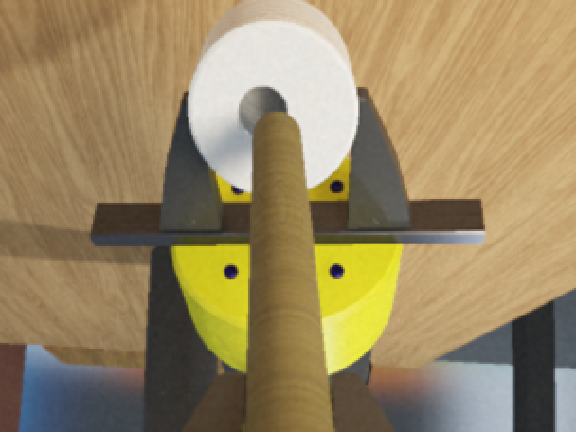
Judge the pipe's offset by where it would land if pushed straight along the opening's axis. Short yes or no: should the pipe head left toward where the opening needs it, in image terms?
Yes
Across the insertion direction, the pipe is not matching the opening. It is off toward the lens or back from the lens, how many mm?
Back from the lens, 0.9 mm.
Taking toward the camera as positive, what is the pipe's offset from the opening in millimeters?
-0.9 mm
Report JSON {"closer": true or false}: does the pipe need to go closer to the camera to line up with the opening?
{"closer": true}
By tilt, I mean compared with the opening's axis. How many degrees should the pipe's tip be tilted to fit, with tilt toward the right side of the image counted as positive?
2°
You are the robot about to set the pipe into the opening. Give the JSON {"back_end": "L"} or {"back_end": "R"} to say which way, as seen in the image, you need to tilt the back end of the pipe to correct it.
{"back_end": "L"}
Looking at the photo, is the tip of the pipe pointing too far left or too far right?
It's pointing too far left.
